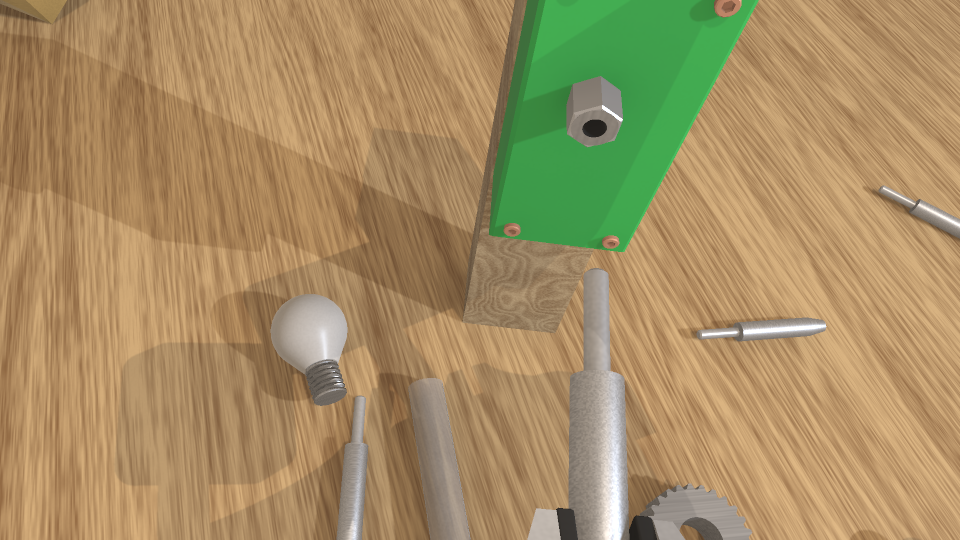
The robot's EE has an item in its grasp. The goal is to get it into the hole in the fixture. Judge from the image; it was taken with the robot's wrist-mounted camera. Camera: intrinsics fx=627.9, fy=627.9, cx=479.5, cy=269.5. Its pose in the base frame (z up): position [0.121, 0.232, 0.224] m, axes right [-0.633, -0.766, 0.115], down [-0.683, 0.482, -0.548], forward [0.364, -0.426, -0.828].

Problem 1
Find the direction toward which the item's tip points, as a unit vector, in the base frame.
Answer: [0.72, -0.68, 0.10]
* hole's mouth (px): (594, 128)
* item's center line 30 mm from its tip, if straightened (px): (603, 455)
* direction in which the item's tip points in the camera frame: [0.08, -0.88, 0.47]
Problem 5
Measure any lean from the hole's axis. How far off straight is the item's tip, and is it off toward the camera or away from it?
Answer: 6°, toward the camera
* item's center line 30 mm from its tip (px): (597, 461)
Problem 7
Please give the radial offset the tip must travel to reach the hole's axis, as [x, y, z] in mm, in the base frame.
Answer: [-0.8, -0.8, -0.6]
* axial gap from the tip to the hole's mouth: 34.1 mm
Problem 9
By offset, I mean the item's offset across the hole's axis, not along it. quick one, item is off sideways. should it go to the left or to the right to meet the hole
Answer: to the right
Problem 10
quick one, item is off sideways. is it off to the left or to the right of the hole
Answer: to the left
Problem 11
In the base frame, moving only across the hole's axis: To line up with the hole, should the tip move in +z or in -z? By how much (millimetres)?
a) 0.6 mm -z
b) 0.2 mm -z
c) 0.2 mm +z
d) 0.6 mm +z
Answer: a
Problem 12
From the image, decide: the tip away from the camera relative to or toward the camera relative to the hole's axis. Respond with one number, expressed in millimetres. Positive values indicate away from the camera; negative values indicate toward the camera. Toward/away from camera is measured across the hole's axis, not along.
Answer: -0.9
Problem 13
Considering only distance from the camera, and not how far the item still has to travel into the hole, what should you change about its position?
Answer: Move it farther from the camera
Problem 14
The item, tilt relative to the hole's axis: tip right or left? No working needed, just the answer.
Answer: right
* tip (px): (596, 272)
